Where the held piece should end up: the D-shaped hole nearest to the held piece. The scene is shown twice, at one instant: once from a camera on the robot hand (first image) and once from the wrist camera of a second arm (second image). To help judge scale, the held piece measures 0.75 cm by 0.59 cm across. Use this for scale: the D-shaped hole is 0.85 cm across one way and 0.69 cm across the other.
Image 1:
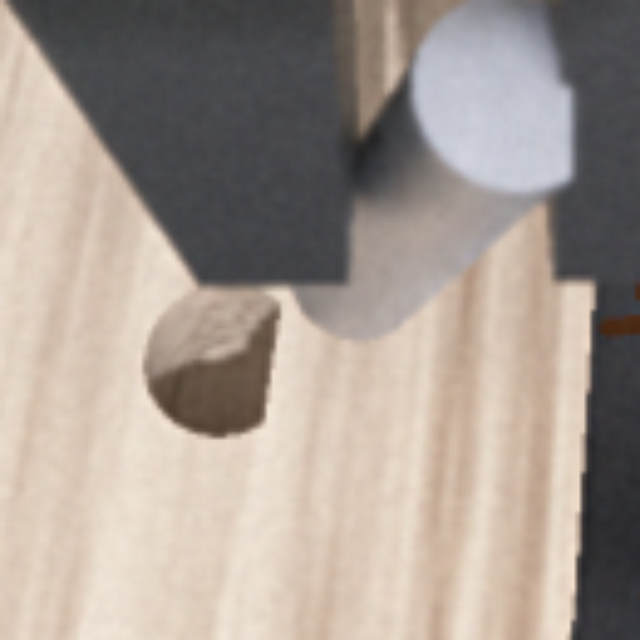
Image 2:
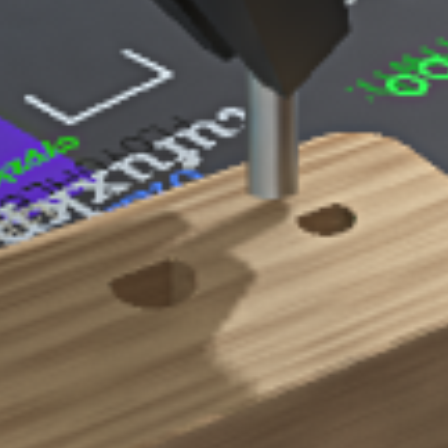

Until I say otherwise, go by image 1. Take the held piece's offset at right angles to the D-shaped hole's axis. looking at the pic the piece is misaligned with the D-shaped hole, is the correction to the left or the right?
to the left
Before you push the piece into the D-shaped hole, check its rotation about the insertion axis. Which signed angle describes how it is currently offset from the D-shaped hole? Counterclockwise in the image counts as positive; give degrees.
+6°
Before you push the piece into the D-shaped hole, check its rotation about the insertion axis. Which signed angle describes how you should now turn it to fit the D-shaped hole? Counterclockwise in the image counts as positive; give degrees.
-6°
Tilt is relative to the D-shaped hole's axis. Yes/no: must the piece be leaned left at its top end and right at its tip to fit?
yes
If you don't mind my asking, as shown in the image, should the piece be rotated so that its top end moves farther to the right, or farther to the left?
Its top end should move 10° farther to the left.
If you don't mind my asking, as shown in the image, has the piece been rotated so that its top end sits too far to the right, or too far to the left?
Its top end sits 10° too far to the right.
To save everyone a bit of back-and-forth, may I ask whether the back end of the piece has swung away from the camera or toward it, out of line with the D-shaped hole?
Toward
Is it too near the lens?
No
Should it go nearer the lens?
Yes
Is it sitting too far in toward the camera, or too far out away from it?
Too far out away from it
